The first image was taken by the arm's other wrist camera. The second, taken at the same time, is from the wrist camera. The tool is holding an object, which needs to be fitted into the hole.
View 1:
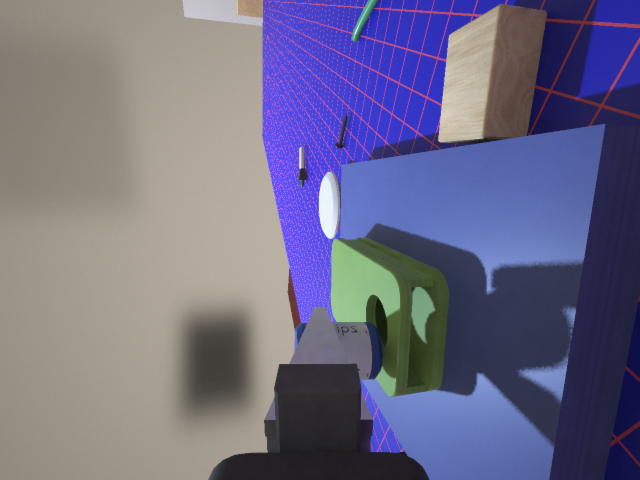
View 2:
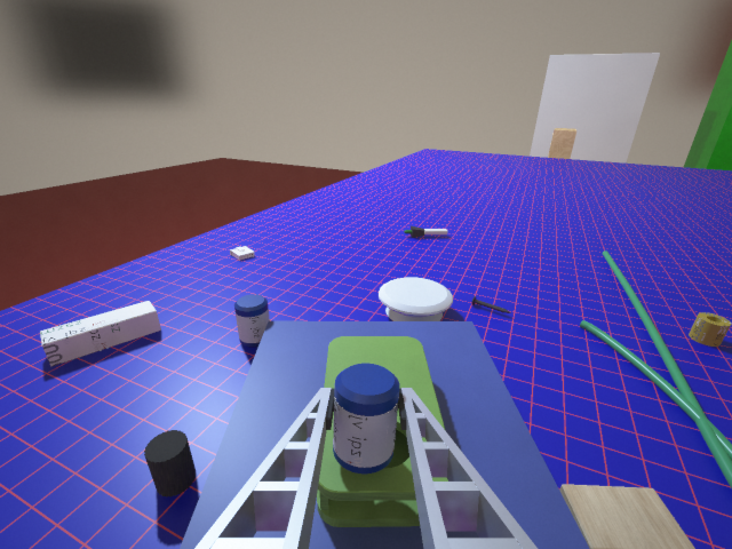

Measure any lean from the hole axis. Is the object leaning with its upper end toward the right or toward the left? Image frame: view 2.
Its upper end is leaning toward the right.
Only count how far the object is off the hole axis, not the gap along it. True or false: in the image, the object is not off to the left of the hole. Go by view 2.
False
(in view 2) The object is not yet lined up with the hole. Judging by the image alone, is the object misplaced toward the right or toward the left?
Toward the left
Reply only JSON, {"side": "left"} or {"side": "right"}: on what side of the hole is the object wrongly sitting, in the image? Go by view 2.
{"side": "left"}
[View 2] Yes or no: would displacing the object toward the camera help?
No
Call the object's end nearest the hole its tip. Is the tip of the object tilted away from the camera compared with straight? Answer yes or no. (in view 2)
no
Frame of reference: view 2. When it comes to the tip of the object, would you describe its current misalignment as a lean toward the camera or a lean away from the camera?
Toward
